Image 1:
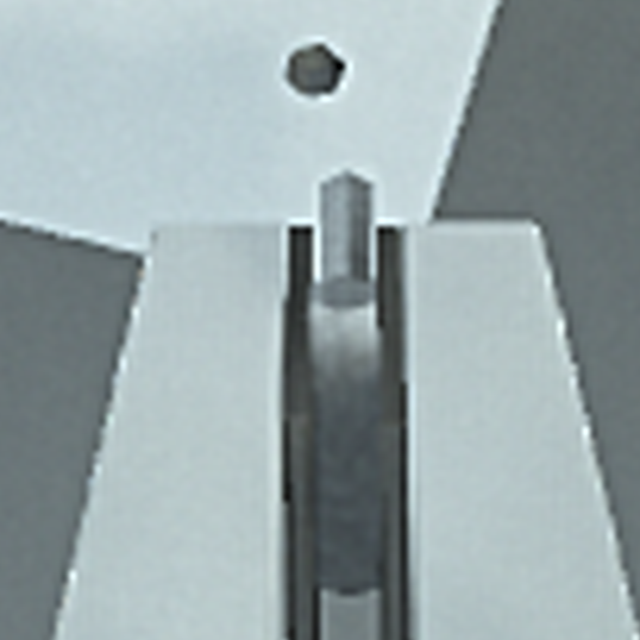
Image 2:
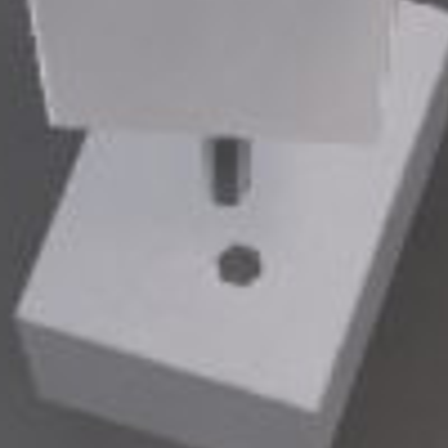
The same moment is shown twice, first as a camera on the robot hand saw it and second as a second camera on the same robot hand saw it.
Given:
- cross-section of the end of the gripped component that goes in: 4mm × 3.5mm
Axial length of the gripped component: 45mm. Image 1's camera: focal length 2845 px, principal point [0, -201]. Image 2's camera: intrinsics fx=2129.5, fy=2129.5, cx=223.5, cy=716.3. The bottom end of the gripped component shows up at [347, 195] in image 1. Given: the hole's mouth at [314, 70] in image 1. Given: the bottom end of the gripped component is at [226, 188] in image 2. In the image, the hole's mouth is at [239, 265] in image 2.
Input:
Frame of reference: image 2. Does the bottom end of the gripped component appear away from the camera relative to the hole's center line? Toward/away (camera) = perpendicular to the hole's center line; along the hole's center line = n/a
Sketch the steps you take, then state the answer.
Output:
Image 2: leading end at [226, 188], hole at [239, 265]
Image 1: leading end at [347, 195], hole at [314, 70]
Let g be the gap along the axis, d the offset away from image 2's camera, and s the offset to the right in image 2
s ≈ -0.8 mm
In image 2 it looks 6.5 mm out along the axis: 0.43 g + 0.9 d = 6.5
In image 1 it looks 2.0 mm across the axis (right is positive): -0.99 d - 0.11 s = 2.0
Solving: g = 19.2 mm, d = -1.9 mm
Answer: no
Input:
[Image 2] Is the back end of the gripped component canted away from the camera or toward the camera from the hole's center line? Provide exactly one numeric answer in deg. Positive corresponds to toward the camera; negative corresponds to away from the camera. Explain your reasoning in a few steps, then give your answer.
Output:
If it were straight, the gripped component would be seen about 28° from end-on
It's seen about 29° from end-on
Its back end leans 29 - 28 = 1° away from the camera, so its leading end points toward the camera
Answer: -1
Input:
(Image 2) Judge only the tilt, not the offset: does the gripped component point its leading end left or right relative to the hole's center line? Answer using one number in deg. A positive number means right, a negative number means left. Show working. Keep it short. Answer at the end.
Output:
Leading end at [226, 188]
10 mm back along its center line: [226, 126]
If it were straight, that would be at [222, 129]
The difference has a component of 3.9 px right
At about 12.41 px/mm, that's 3.9 / 12.41 = 0.3 mm
Its back end leans asin(0.3 / 10) = 2° that way, so its leading end points left
Answer: -2
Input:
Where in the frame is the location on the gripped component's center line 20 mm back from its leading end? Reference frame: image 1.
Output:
[347, 339]
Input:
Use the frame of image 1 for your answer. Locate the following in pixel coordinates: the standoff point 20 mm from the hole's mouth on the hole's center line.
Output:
[318, 196]
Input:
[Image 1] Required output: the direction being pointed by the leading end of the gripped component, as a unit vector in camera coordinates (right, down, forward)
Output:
[0.11, -0.31, 0.95]
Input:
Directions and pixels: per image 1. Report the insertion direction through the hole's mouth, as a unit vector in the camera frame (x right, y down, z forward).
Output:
[0.09, -0.33, 0.94]
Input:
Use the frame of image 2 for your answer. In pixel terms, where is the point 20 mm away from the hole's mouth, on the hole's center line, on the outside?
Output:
[234, 160]
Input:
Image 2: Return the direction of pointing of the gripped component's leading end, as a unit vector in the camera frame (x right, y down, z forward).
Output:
[0.00, 0.26, 0.97]
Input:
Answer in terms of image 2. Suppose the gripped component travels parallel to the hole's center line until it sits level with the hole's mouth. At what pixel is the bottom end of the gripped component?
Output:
[232, 284]
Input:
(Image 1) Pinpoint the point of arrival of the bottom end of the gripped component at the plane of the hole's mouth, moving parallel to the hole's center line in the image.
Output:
[341, 77]
